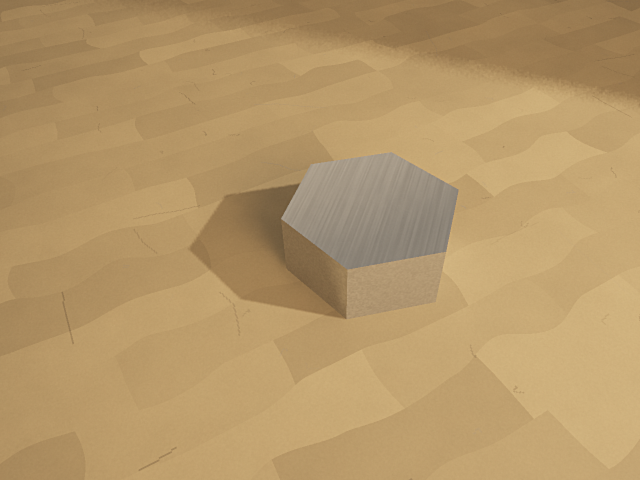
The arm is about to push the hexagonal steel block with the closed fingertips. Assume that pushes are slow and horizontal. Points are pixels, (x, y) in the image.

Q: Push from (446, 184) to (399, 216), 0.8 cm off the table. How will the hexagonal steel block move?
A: It slides along with almost no turn.
